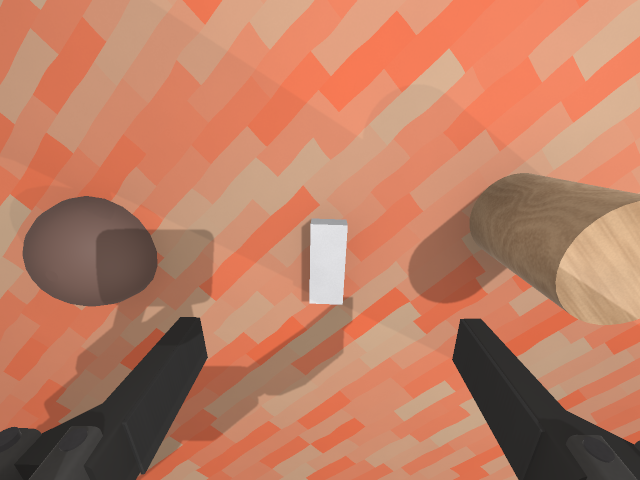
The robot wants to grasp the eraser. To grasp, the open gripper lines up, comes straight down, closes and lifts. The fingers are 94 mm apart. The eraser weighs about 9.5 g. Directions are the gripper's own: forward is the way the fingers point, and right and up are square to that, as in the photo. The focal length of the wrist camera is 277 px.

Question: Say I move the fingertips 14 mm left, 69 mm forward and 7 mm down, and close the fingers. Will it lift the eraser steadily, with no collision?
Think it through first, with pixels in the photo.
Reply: Open fingertips: (230, 270) and (382, 270)
Their height above the table: 5 mm
Way in: clear.
The fingers overlap it by 6 mm from their tips.
Width at the pads: 20 mm
Once gripped, the pads press on it head-on.
Weight: about 9.5 g
Center of mass: (327, 262), 6 mm horizontally from the middle of where it's gripped
The pads can hold that.
Answer: Yes

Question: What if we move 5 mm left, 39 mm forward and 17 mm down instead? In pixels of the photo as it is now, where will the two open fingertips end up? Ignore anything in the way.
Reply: (231, 314) and (409, 315)
